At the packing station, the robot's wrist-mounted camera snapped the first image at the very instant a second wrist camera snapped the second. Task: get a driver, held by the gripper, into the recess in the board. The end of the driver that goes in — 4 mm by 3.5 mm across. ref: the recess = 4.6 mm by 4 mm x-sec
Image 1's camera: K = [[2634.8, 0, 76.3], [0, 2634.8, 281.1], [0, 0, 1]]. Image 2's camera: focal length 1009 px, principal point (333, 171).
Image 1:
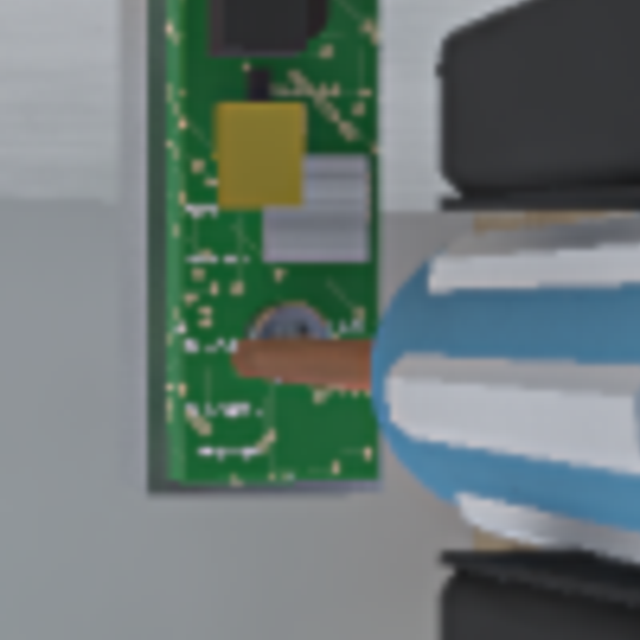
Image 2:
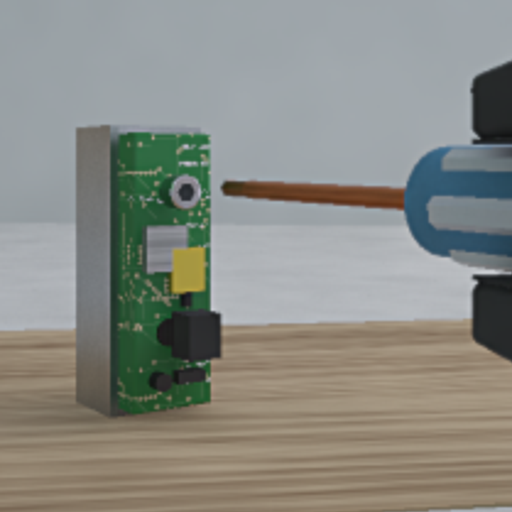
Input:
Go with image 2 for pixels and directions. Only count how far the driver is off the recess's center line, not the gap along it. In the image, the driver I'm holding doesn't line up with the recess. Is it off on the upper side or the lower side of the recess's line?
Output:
upper

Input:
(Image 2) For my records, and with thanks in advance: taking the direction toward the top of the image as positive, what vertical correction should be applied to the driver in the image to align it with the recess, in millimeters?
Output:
-1.2 mm

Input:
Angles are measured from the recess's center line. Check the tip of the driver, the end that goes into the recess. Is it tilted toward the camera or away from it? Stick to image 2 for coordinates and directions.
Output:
Away from it

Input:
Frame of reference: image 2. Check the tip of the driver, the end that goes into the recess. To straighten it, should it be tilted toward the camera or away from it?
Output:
Toward the camera

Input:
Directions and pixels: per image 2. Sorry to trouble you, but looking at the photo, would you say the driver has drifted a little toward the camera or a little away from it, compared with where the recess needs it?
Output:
away

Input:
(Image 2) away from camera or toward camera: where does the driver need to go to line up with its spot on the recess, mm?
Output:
toward camera, 5.7 mm

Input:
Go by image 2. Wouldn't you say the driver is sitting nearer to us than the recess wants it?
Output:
No
